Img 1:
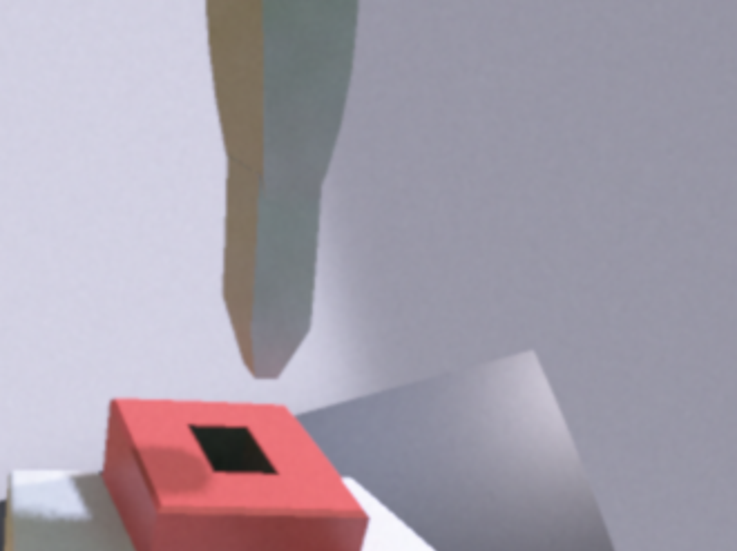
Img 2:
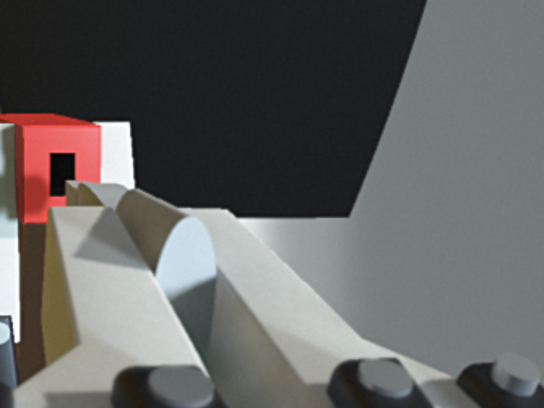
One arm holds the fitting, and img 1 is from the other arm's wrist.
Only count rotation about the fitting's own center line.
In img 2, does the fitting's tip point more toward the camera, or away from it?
Away
